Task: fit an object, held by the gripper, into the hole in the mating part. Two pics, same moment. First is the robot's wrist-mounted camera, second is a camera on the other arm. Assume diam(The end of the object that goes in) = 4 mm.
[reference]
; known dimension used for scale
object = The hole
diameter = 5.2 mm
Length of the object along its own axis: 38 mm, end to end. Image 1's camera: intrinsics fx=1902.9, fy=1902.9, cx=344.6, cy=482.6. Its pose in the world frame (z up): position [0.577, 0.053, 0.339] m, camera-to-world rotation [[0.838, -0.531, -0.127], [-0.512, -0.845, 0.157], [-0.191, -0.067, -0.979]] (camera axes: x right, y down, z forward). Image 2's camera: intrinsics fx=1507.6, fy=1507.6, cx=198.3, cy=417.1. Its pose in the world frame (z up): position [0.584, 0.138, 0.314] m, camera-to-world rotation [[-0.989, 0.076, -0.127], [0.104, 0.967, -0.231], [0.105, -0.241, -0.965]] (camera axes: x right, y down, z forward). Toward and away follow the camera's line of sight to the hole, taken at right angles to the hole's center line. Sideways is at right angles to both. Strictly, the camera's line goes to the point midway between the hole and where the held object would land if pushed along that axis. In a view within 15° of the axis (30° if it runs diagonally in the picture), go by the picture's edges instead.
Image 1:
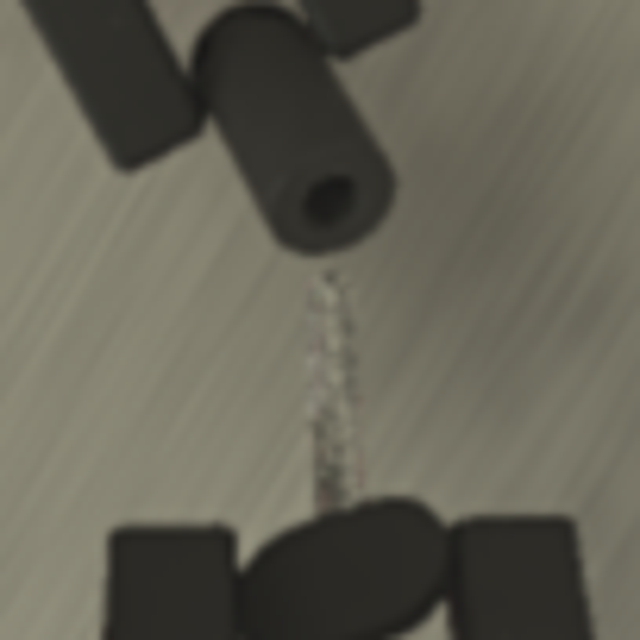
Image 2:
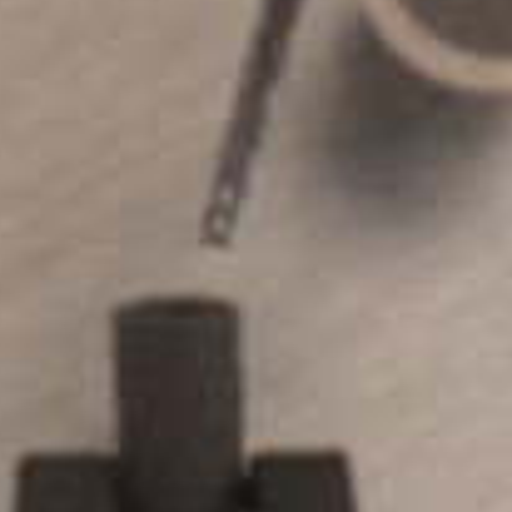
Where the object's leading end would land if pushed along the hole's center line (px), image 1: [312, 258]
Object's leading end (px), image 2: [212, 250]
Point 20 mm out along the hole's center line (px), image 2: [166, 80]
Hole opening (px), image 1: [333, 203]
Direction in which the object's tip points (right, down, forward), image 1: [-0.04, -0.73, 0.68]
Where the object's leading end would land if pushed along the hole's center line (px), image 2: [214, 295]
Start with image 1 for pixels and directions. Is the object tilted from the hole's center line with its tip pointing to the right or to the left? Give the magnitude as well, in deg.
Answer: 16° right
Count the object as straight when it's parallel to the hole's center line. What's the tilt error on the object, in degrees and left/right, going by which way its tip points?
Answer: 16° right
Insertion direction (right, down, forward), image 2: [0.04, 0.95, 0.30]
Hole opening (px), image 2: [175, 308]
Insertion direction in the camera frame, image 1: [-0.34, -0.69, 0.64]
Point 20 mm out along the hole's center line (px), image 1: [421, 359]
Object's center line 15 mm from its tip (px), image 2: [256, 91]
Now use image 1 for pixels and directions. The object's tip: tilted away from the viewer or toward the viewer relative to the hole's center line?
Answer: Away
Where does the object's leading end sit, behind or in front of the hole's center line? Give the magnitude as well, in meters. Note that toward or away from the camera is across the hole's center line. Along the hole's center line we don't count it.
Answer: 0.0043 m behind
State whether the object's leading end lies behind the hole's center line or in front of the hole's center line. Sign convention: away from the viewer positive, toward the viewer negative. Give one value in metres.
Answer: 0.0043
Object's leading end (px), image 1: [329, 289]
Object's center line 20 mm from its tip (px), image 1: [337, 462]
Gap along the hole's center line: 0.0043 m
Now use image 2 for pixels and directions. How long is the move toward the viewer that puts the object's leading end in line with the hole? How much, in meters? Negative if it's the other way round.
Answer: 0.0045
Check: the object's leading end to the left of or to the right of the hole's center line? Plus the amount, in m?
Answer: 0.0036 m right
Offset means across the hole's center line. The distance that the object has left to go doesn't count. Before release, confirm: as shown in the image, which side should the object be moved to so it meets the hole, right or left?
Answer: Left
